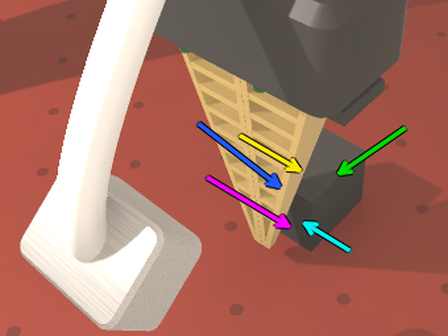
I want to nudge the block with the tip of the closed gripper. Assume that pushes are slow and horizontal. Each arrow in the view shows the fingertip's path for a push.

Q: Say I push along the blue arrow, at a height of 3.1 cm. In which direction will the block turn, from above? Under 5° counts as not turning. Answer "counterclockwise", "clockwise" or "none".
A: counterclockwise
